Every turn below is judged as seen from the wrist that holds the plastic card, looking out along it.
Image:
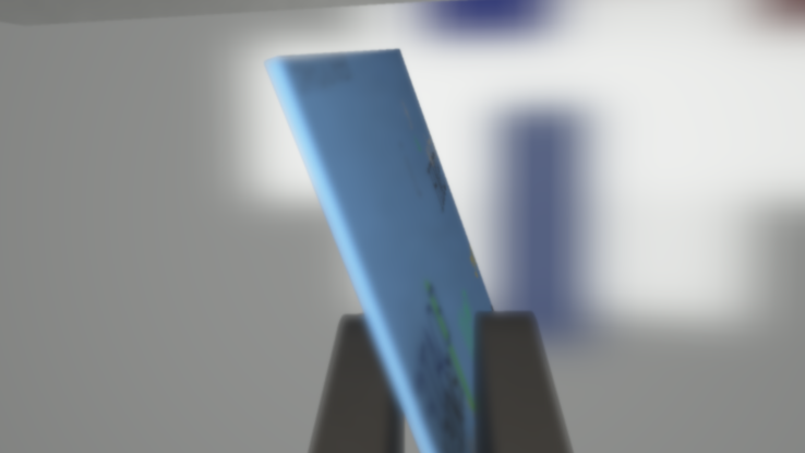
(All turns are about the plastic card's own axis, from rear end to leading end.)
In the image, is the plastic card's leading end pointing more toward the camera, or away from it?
Away
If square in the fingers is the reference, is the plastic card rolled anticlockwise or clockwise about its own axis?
Anticlockwise
